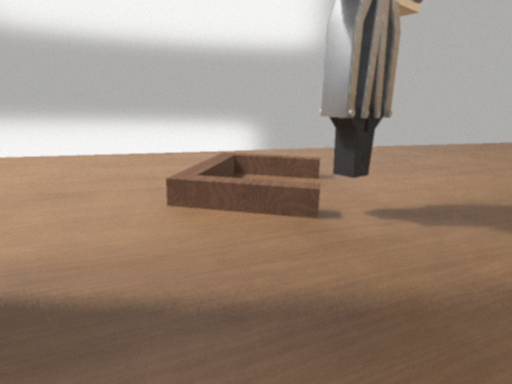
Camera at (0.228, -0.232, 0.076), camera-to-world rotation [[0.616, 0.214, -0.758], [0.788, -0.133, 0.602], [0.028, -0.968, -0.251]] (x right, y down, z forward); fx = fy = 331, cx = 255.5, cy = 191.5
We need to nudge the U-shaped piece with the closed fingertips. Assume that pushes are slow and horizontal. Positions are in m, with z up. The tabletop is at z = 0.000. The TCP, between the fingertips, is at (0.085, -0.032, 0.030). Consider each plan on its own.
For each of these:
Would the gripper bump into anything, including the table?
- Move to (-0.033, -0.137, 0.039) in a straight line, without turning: No
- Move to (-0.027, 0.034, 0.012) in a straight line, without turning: Yes
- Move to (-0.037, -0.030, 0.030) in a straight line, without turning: No
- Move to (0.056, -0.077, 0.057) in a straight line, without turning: No
